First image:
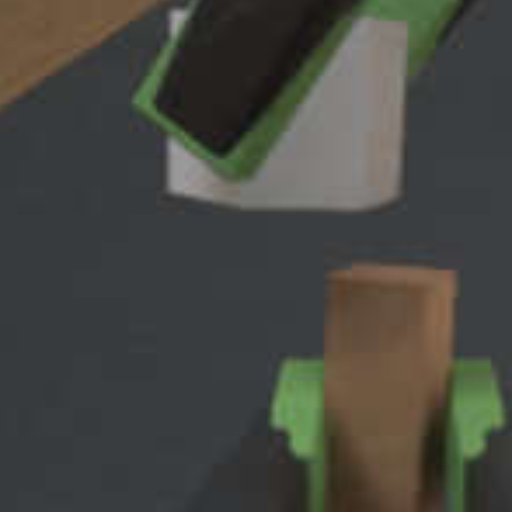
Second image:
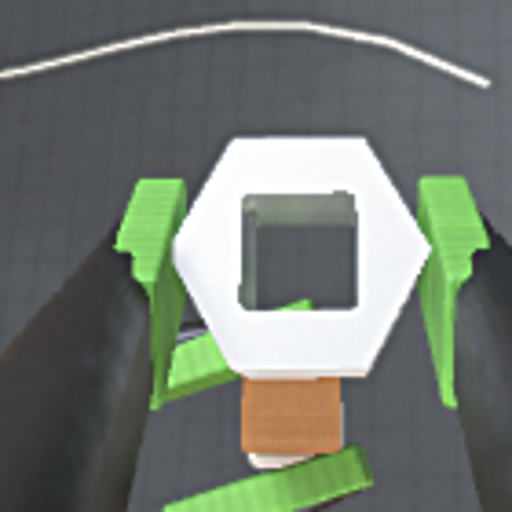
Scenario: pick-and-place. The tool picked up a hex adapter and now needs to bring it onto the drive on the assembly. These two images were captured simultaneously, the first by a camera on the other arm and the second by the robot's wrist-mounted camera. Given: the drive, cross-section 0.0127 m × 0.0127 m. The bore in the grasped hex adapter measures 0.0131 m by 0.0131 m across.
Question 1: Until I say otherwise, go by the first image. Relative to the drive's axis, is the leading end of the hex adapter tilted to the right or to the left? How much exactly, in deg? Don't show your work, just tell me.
0°

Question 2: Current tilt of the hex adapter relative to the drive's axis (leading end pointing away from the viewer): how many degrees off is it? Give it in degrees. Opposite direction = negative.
3

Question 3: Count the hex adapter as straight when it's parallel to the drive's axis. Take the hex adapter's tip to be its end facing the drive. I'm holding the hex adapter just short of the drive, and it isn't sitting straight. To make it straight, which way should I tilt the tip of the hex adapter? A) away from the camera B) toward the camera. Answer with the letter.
B

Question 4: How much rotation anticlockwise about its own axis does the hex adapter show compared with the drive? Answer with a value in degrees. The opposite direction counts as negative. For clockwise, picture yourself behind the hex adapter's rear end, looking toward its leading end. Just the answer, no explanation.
0

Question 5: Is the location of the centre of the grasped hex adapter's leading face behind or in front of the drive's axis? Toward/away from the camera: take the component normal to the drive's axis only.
behind

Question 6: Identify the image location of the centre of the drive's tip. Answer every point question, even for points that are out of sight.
(393, 273)

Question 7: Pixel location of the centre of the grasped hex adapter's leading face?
(286, 196)

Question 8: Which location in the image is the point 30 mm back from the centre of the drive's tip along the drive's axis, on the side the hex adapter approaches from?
(403, 21)

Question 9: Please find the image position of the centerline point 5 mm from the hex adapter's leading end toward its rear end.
(287, 156)

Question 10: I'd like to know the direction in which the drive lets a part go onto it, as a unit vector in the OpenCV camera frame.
[-0.04, 0.99, 0.15]

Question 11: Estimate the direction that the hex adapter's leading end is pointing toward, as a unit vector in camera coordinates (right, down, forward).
[-0.05, 0.98, 0.20]

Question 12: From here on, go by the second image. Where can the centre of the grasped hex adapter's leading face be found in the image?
(306, 276)

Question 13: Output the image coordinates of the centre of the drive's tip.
(290, 401)

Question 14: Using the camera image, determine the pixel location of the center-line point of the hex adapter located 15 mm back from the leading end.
(301, 259)

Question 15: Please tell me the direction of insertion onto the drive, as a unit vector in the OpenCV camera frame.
[0.00, 0.33, 0.94]

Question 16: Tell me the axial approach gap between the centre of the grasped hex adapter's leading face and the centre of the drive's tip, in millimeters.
8

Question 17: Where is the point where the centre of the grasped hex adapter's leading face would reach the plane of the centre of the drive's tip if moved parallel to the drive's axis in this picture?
(306, 285)

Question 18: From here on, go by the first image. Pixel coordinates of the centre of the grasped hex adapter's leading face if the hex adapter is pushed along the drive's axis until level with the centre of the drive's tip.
(284, 261)
